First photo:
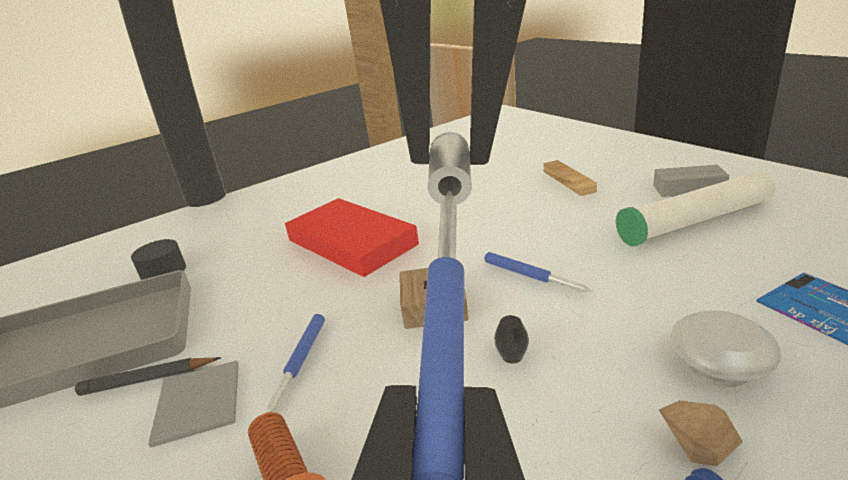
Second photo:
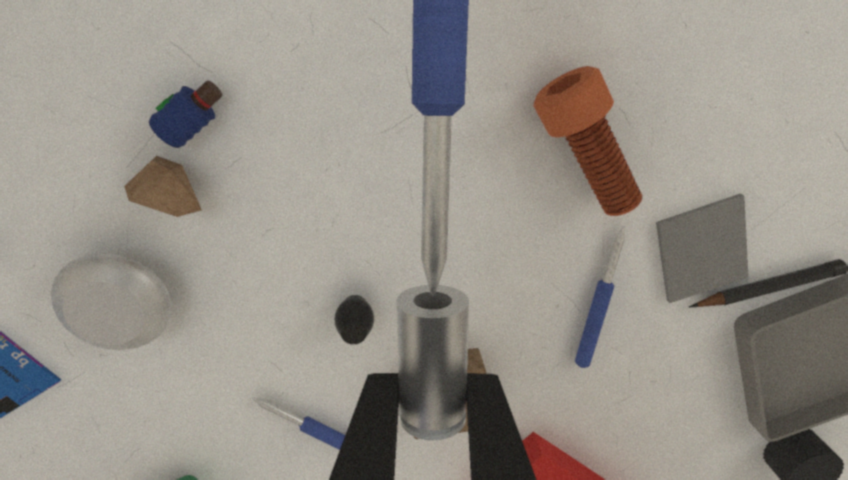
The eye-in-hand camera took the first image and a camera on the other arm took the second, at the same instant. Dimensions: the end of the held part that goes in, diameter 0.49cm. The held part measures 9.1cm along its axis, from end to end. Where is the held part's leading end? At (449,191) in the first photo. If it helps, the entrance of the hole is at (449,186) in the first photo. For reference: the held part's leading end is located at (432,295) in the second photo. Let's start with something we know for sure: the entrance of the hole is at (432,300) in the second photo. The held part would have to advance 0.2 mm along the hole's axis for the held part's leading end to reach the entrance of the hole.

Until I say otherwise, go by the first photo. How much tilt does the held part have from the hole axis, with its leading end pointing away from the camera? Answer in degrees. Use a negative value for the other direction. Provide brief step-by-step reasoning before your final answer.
If it were straight, the held part would be seen about 29° from end-on
It's seen about 35° from end-on
Its back end leans 35 - 29 = 6° further from the camera, so its leading end points nearer to the camera
=> -6

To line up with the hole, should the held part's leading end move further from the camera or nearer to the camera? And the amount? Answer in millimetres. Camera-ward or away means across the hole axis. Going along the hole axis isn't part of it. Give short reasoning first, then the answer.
The first photo: leading end at (449,191), hole at (449,186)
The second photo: leading end at (432,295), hole at (432,300)
Let g be the gap along the axis, d the offset away from the first photo's camera, and s the offset to the right in the first photo
s ≈ -0.1 mm
In the first photo it looks 1.5 mm out along the axis: 0.47 g + 0.88 d = 1.5
In the second photo it looks 0.9 mm out along the axis: 0.89 g + 0.46 d - 0.01 s = 0.9
Solving: g = 0.2 mm, d = 1.6 mm
=> nearer, 1.6 mm

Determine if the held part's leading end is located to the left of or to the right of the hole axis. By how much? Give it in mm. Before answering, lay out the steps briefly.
Leading end at (449,191), hole at (449,186)
Gap along the axis ≈ 0.2 mm
Pushed straight in, it lands at (449,191)
Its miss has a component of 0.3 px to the left
Scale that way ≈ 3.29 px/mm
Offset = 0.3 / 3.29 = 0.1 mm
=> left, 0.1 mm

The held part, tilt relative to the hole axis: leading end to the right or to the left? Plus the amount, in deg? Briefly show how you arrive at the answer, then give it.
Leading end at (449,191)
50 mm back along its center line: (444,314)
If it were straight, that would be at (450,298)
The difference has a component of 6.1 px to the left
At about 4.39 px/mm, that's 6.1 / 4.39 = 1.4 mm
Its back end leans asin(1.4 / 50) = 2° that way, so its leading end points to the right
=> right, 2 degrees

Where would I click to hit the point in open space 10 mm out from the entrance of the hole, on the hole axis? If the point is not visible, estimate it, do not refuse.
(449,203)

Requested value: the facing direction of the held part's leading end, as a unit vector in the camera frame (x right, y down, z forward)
[0.06, -0.64, 0.77]

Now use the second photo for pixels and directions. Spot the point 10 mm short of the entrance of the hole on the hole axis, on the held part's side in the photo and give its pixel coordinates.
(432,250)

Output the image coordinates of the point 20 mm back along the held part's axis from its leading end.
(435,190)

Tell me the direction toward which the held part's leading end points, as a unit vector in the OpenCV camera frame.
[-0.02, 0.97, 0.25]

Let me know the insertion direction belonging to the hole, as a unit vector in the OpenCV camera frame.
[0.01, 0.94, 0.35]

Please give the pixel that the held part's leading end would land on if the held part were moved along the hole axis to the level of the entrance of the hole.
(432,296)

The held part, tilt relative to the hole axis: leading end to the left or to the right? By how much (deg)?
left, 1 degree

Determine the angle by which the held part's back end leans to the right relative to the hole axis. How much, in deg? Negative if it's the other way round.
+1
